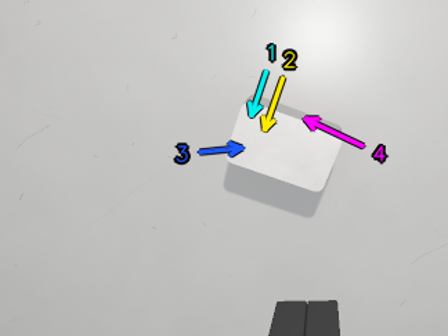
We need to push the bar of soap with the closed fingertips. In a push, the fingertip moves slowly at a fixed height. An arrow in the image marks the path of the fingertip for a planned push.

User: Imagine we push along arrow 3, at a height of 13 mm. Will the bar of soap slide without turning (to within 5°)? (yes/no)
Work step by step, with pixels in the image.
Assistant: The push goes from [200, 152] to [241, 148].
In the image, it goes mostly right.
The center of mass is at [285, 143].
The push's line passes through the center of mass.
Pushing right, through the center of mass, slides it with almost no turn.
Answer: yes
